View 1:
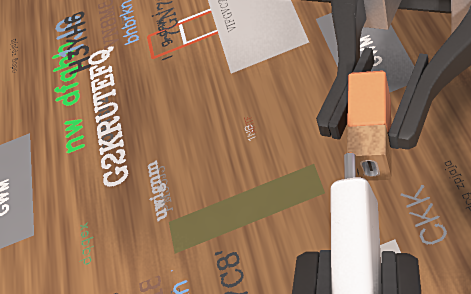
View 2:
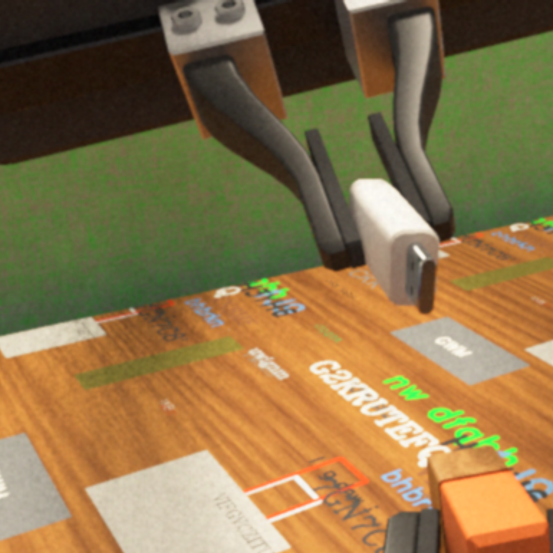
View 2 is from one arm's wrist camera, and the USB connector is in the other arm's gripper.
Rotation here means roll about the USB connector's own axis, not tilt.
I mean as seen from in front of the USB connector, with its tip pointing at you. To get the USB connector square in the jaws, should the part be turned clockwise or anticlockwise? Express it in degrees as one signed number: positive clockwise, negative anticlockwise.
-16
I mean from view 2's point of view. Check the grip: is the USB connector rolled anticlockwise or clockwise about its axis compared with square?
clockwise
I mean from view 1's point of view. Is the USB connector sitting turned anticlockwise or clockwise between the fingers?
anticlockwise
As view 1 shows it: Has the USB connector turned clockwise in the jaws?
no
